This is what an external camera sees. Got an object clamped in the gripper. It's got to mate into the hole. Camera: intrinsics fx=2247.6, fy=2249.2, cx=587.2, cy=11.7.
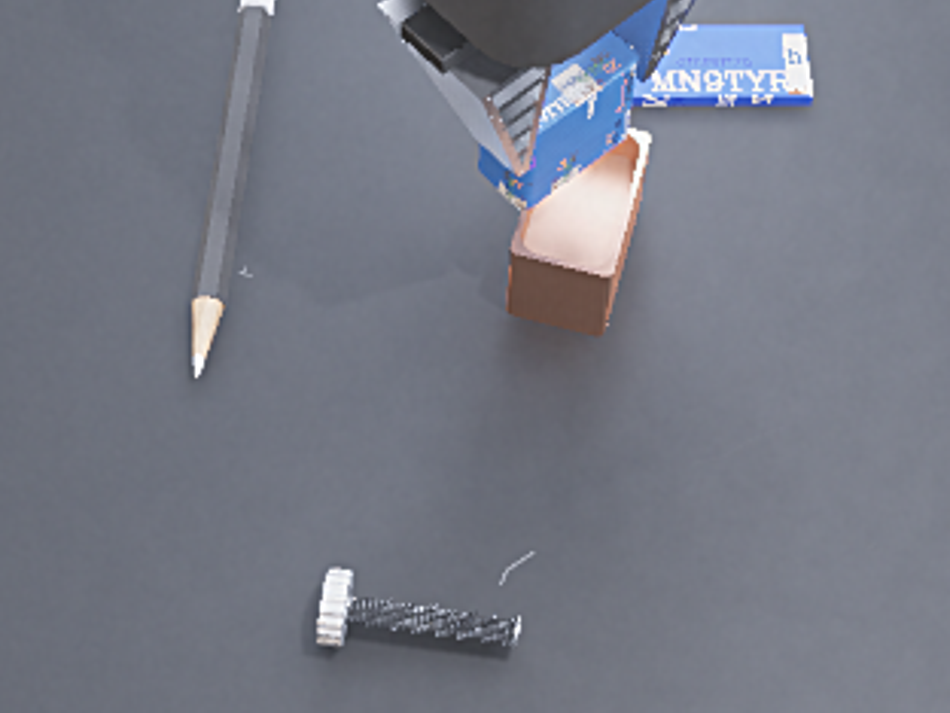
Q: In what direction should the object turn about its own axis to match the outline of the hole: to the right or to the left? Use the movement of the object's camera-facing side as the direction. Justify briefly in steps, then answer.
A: Across its bottom, its midline runs from x=529, y=128 to x=577, y=173
Matched to the hole, that would run from x=519, y=142 to x=587, y=158
So it's rolled about 33° to the left
Answer: Right
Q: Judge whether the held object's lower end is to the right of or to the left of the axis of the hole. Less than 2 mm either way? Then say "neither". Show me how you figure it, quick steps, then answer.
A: Bottom at x=553, y=150, hole at x=581, y=191
Gap along the axis ≈ 16.4 mm
Pushed straight in, it lands at x=550, y=182
Its miss has a component of 32.7 px to the left
Scale that way ≈ 3.6 px/mm
Offset = 32.7 / 3.6 = 9.1 mm
Answer: Left
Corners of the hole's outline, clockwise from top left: x=557, y=115, x=645, y=137, x=607, y=271, x=516, y=248
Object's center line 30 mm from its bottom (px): x=559, y=86
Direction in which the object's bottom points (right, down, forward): [-0.07, 0.61, 0.79]
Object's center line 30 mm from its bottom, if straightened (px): x=559, y=87
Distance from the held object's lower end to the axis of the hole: 9.2 mm
